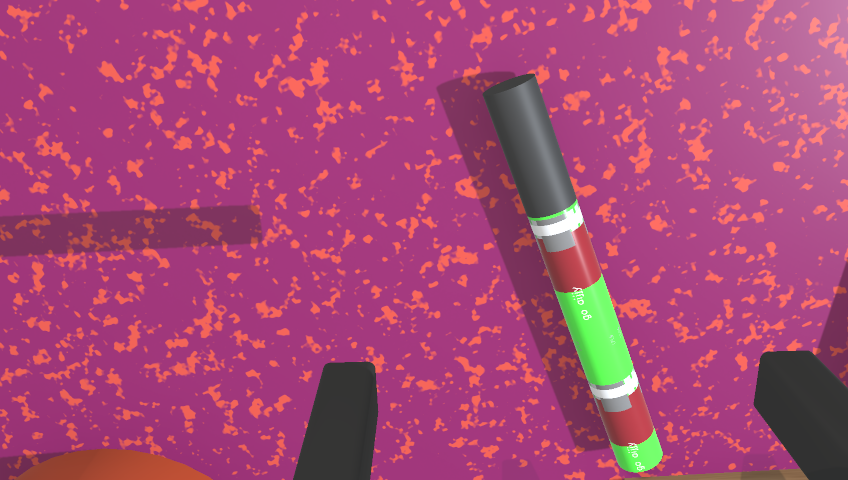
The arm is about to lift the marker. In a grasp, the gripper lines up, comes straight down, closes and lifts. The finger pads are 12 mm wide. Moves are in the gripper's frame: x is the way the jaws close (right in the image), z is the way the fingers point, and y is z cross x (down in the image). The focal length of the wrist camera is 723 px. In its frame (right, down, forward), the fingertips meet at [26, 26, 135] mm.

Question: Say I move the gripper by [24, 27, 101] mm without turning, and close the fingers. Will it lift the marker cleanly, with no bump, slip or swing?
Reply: Yes.

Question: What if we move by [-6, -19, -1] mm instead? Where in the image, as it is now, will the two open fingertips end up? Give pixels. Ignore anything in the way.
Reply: [336, 297] and [733, 287]
